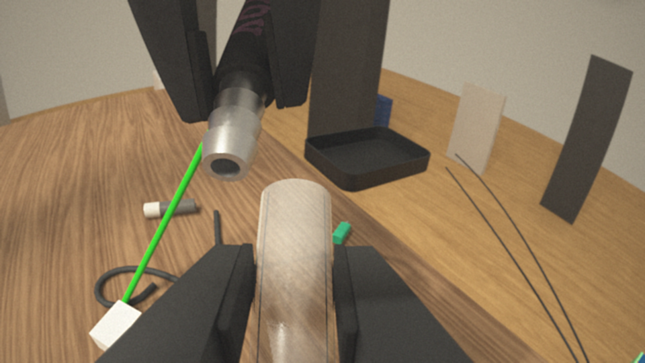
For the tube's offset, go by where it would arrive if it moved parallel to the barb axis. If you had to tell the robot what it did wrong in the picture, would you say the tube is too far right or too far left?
I'd say it's too far right.

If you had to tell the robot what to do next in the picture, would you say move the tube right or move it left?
I'd say move it left.

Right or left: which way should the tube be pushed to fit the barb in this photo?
It should be pushed to the left.

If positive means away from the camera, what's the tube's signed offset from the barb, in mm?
+7.6 mm

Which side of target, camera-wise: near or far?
Far.
